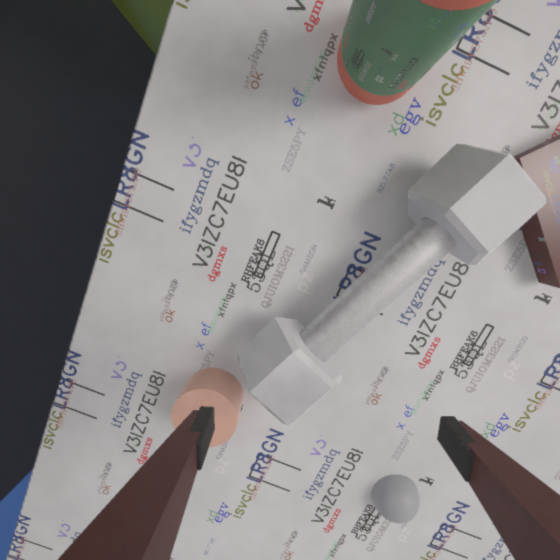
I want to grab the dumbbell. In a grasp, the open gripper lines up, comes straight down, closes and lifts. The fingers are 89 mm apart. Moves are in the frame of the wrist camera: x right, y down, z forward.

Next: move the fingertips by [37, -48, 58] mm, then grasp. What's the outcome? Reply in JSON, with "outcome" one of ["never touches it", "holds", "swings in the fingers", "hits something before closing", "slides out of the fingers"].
{"outcome": "slides out of the fingers"}

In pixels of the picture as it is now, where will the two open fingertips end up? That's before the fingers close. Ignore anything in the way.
[297, 292] and [449, 298]

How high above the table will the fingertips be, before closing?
30 mm
